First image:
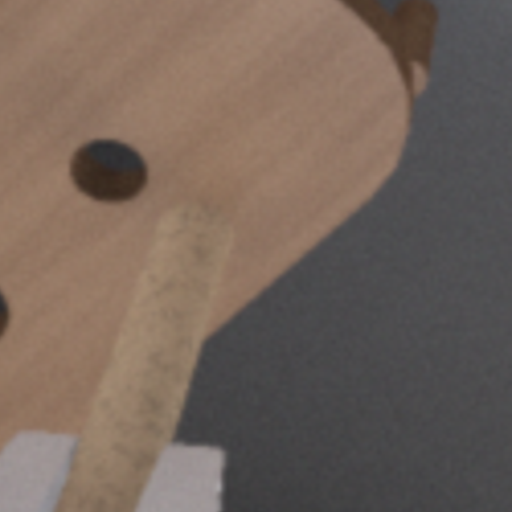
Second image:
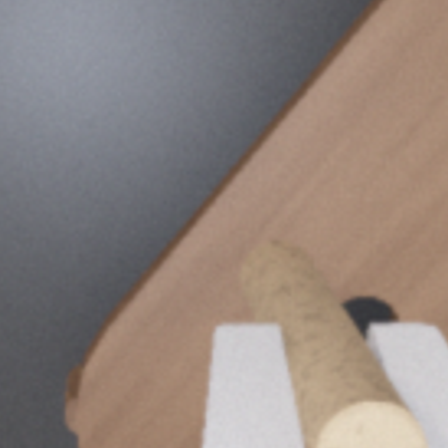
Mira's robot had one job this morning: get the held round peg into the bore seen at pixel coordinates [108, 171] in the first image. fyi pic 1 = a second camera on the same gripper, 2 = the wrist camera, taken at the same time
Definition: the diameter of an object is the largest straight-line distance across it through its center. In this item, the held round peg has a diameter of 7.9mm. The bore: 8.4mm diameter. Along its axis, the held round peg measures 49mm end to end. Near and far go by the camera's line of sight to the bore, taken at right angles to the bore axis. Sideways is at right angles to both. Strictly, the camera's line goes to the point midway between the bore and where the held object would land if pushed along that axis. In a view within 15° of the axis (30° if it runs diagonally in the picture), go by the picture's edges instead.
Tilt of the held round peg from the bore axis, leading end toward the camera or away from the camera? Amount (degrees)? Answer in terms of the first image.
0 degrees

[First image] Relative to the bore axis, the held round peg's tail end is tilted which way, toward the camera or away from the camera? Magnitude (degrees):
0 degrees

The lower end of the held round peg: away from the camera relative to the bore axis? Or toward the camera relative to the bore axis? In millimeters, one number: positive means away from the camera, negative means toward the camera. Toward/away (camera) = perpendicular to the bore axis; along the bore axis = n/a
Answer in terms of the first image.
+3.6

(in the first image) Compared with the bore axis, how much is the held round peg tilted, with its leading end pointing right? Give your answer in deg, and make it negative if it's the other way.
0
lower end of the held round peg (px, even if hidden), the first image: (196, 229)
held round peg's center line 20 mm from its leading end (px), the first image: (144, 385)
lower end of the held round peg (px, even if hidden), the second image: (277, 275)
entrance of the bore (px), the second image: (362, 333)
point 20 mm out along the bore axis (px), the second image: (405, 397)
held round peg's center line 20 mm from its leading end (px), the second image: (306, 331)
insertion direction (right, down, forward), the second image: [-0.01, -0.24, 0.97]
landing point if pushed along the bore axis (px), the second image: (277, 275)
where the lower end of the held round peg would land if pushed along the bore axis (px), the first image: (197, 228)

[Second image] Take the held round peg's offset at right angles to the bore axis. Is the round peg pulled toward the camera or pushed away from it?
pulled

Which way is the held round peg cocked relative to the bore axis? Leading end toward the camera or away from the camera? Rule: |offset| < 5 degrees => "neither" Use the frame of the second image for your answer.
neither
